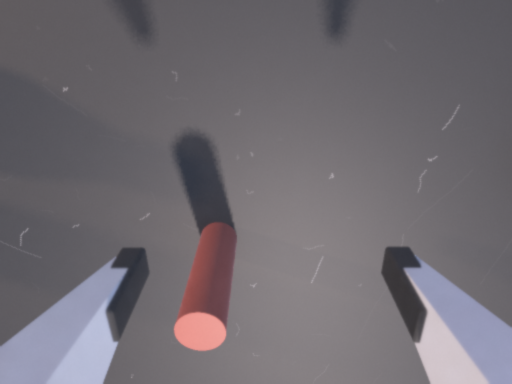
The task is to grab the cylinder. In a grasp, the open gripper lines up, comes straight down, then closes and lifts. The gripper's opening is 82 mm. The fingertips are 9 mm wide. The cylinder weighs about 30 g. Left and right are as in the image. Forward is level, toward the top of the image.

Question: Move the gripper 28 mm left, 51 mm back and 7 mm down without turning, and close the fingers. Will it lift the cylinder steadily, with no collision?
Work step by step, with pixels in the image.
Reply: Open fingertips: (103, 346) and (292, 346)
Their height above the table: 85 mm
Way in: clear.
Between the pads: nothing. They close 8 mm short of it.
Answer: No.
